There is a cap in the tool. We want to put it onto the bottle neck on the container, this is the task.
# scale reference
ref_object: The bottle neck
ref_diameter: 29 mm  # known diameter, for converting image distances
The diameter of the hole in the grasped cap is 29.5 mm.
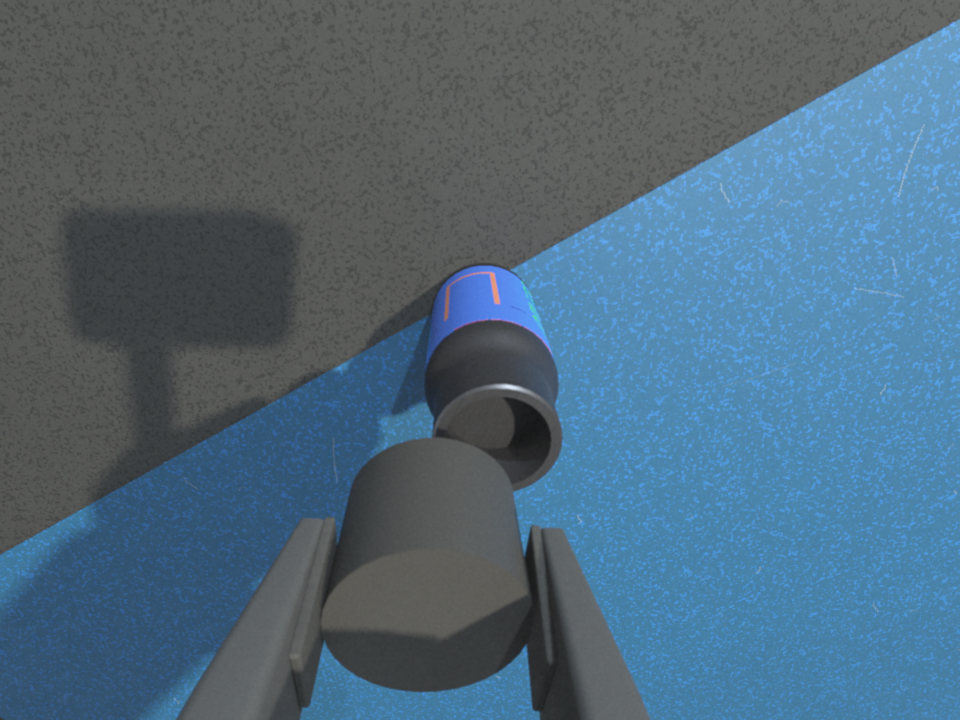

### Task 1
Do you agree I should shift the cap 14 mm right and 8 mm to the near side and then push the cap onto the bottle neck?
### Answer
Yes. It's already straight, so go ahead.
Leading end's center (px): x=432, y=504
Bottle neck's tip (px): x=497, y=443
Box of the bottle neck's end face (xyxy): [434, 388, 560, 493]
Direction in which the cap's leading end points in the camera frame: [-0.06, -0.44, 0.89]
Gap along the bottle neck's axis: 10 mm
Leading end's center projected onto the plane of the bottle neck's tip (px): x=434, y=472
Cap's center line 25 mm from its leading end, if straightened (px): x=425, y=606
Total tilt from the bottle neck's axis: 2°
